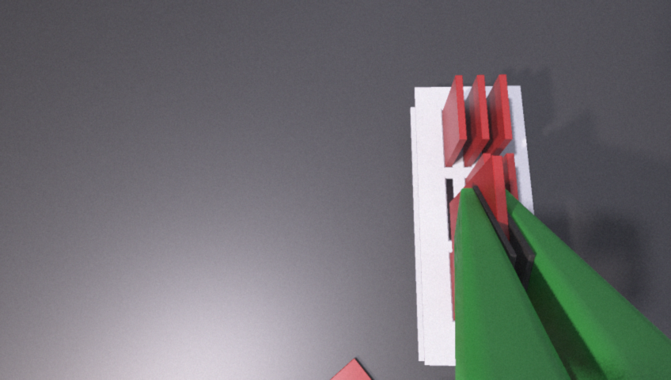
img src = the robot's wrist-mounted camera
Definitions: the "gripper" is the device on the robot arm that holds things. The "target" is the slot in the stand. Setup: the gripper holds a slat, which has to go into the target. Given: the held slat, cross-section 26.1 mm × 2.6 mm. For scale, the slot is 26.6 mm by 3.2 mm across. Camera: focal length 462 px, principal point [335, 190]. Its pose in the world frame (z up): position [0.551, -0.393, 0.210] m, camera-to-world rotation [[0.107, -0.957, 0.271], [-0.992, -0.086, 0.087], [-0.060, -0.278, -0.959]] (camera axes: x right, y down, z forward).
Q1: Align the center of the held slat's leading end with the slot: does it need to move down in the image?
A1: no
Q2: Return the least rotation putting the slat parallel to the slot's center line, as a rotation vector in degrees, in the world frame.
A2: [-3, 0, 0]
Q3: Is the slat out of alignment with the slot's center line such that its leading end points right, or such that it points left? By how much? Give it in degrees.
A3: left, 3 degrees
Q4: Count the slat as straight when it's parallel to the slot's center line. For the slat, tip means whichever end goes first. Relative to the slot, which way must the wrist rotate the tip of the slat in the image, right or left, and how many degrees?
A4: Right, 3 degrees
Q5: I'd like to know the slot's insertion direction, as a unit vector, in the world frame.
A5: [0.00, 0.00, -1.00]
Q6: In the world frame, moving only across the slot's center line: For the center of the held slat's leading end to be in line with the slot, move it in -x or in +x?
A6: +x
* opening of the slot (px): [451, 208]
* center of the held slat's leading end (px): [455, 239]
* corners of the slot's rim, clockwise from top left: [445, 177], [453, 177], [457, 240], [449, 240]
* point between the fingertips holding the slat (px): [478, 211]
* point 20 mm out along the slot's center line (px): [460, 195]
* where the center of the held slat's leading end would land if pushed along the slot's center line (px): [443, 249]
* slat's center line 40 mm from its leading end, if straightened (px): [482, 213]
